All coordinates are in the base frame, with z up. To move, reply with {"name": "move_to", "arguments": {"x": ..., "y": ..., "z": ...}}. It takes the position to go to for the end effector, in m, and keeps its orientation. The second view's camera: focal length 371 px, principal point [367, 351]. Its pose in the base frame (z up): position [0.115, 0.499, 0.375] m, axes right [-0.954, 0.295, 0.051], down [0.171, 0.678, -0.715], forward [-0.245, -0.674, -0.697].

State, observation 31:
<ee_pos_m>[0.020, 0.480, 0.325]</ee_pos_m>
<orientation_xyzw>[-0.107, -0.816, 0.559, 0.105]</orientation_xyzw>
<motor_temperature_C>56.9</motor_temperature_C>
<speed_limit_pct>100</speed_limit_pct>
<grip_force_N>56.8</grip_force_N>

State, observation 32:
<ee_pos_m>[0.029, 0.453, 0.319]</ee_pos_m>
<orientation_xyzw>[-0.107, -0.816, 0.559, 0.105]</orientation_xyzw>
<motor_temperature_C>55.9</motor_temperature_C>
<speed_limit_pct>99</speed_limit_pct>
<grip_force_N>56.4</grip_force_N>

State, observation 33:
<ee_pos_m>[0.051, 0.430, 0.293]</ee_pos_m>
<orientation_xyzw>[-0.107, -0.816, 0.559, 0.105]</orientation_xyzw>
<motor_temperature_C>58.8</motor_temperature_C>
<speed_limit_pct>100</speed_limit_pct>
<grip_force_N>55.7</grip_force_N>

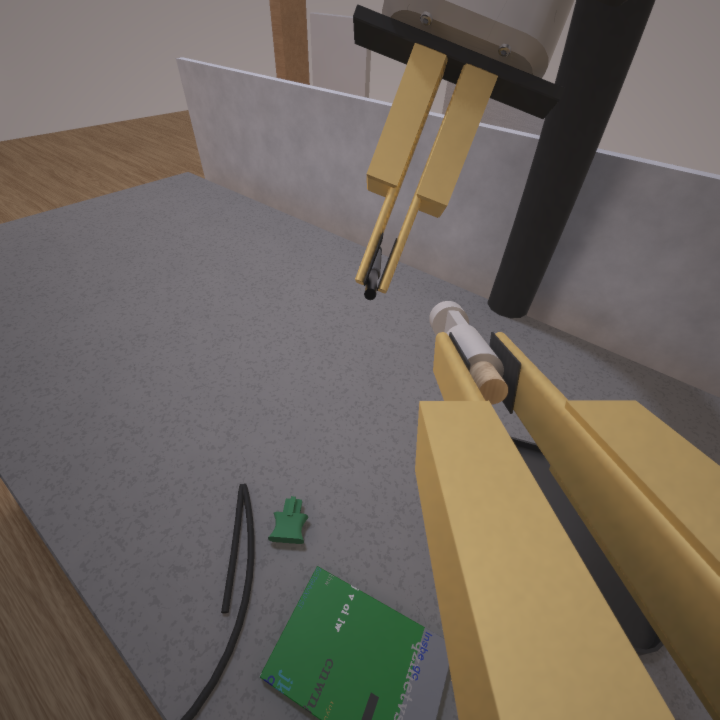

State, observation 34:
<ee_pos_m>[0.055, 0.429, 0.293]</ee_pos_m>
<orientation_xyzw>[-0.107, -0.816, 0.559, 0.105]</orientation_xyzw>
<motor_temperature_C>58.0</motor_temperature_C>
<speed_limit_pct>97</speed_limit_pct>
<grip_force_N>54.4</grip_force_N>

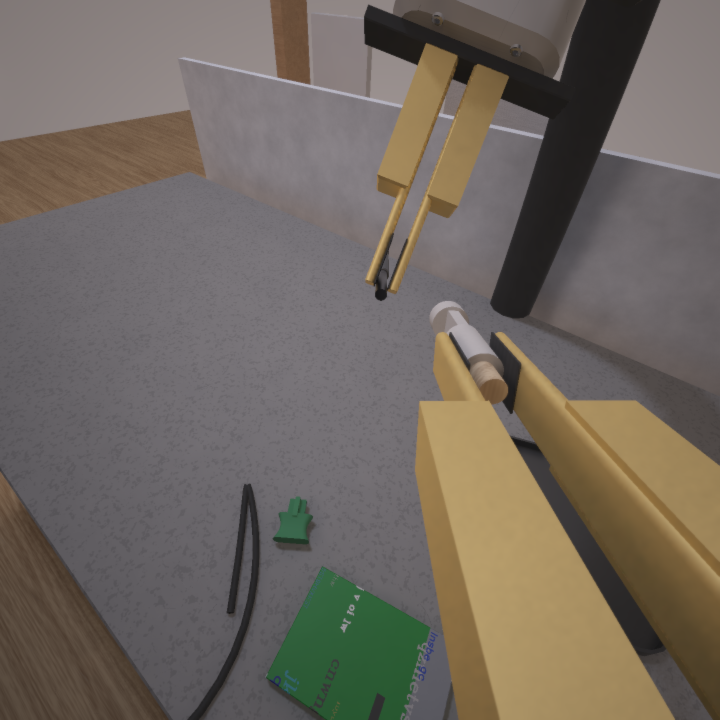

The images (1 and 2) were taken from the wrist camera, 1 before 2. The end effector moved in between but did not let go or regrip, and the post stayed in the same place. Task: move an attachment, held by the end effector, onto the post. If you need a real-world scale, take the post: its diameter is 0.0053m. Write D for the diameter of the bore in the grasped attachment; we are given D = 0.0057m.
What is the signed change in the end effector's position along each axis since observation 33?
[0.004, -0.001, 0.000]

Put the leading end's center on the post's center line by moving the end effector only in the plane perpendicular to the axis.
{"name": "move_to", "arguments": {"x": 0.080, "y": 0.418, "z": 0.297}}
